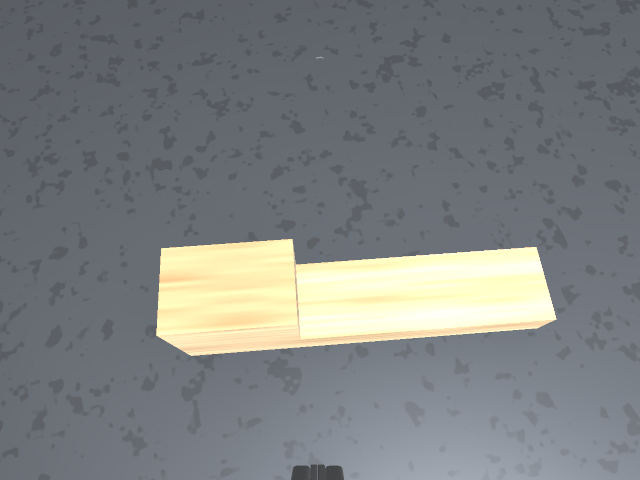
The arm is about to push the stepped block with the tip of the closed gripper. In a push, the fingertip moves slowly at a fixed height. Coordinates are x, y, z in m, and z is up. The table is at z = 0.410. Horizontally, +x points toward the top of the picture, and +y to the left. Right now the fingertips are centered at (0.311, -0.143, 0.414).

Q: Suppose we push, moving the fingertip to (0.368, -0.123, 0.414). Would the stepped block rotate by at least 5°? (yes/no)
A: yes
